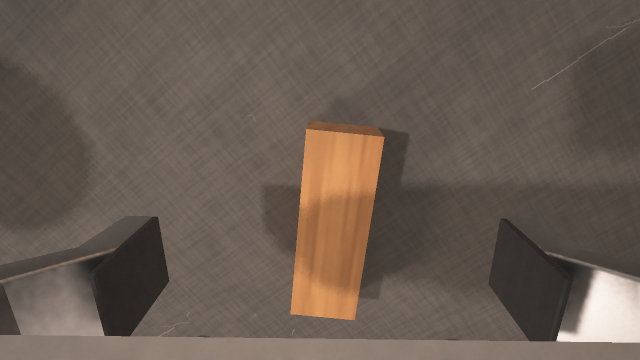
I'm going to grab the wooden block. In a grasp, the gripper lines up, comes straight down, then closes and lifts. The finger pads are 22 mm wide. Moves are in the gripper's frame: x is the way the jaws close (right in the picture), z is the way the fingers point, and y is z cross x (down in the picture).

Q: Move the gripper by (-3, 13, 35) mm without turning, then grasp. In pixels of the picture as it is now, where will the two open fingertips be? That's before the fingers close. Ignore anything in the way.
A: (200, 232) and (440, 233)

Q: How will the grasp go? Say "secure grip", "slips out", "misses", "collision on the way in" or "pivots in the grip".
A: secure grip

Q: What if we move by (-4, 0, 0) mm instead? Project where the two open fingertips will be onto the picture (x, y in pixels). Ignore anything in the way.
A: (150, 249) and (479, 251)

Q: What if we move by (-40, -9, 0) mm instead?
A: (23, 221) and (356, 222)
